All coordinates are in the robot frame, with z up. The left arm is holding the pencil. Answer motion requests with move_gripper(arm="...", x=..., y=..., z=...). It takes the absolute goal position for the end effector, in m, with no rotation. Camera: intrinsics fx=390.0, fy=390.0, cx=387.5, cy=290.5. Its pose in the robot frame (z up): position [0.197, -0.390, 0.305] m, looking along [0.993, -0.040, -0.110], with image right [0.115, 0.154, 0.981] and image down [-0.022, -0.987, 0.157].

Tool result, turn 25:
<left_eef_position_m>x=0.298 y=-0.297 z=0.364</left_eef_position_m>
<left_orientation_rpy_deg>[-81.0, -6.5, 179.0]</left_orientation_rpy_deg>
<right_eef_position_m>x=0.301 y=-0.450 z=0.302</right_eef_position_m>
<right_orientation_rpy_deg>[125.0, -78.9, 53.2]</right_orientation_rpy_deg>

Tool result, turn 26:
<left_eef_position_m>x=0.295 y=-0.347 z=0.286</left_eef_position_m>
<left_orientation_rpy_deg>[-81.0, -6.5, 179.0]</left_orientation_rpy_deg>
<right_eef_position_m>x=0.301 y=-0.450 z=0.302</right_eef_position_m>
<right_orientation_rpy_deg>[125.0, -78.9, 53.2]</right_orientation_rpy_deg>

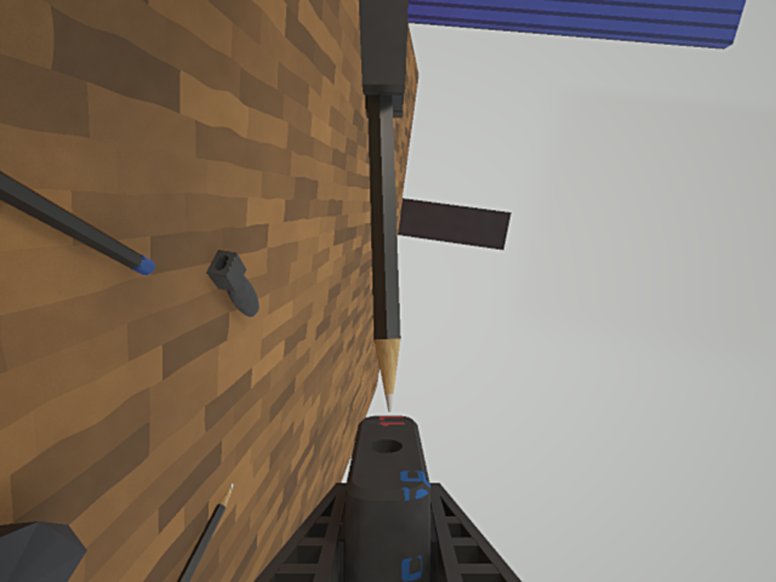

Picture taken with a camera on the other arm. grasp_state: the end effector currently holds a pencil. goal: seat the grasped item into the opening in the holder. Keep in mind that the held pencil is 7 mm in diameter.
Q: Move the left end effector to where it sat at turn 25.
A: move_gripper(arm="left", x=0.298, y=-0.297, z=0.364)
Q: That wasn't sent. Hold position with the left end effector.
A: move_gripper(arm="left", x=0.295, y=-0.347, z=0.286)
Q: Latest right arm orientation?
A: [125.0, -78.9, 53.2]
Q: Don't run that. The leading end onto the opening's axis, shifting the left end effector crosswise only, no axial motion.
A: move_gripper(arm="left", x=0.305, y=-0.347, z=0.284)
